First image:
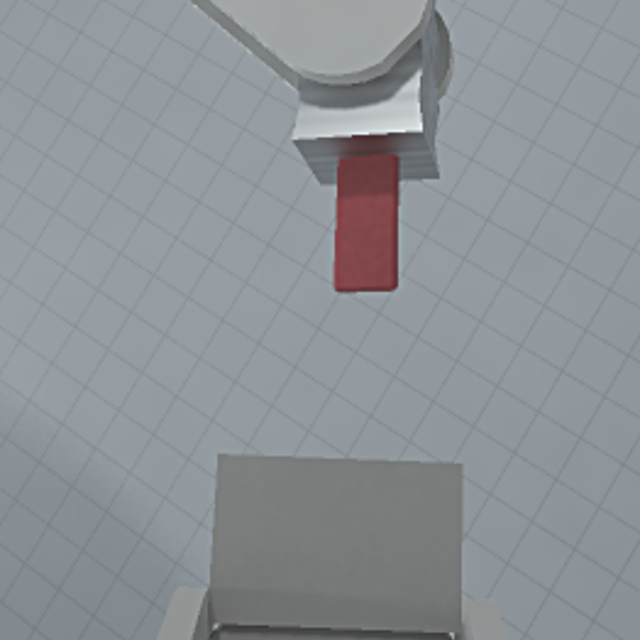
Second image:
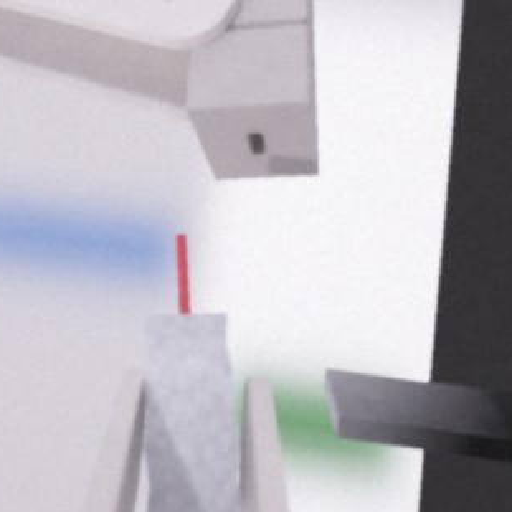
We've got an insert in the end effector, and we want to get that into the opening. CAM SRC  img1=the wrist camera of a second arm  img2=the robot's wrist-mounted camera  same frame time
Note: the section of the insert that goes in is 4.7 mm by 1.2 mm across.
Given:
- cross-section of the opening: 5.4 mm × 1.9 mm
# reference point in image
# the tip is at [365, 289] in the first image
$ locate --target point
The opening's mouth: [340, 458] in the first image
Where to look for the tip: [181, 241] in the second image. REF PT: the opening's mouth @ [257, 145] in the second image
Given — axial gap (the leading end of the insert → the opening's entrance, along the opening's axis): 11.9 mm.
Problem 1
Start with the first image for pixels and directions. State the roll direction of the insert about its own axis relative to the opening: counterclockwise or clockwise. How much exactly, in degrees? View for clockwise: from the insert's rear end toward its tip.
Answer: Clockwise, 13°
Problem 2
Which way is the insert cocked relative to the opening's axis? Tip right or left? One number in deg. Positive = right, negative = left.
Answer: 0
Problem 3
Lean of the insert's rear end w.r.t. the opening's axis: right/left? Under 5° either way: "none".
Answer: none
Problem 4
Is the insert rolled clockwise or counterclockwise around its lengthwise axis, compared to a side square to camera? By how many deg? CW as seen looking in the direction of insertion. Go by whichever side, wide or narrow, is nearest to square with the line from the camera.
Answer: Clockwise, 12°
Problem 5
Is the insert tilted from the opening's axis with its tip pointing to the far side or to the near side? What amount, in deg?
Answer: Near side, 7°
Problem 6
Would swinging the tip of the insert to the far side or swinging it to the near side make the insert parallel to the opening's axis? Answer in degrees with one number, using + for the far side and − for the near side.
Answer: 7
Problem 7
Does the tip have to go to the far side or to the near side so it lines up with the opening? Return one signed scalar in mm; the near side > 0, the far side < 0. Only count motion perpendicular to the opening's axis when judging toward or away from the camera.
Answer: -9.0
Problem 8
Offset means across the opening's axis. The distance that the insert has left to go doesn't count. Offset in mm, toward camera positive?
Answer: 9.0 mm
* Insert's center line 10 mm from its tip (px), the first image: [368, 163]
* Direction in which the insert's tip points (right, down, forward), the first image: [-0.03, 0.93, -0.38]
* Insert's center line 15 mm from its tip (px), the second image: [187, 374]
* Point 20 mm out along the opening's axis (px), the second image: [253, 306]
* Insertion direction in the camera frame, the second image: [0.06, -0.83, 0.56]
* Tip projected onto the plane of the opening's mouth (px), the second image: [188, 154]
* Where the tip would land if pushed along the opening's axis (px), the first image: [359, 459]
